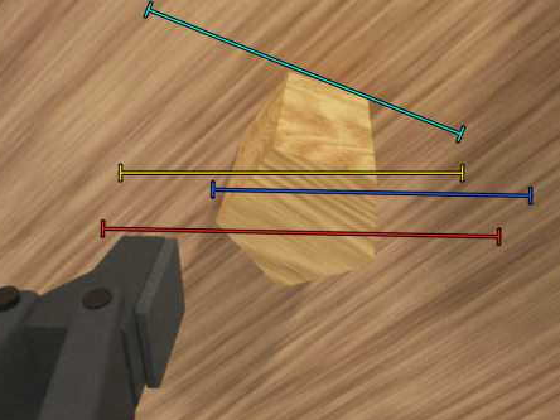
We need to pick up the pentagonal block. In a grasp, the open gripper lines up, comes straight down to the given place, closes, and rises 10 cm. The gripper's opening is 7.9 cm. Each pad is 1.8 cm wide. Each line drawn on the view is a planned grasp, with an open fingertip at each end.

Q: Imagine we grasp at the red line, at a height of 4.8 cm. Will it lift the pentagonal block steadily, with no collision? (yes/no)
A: no
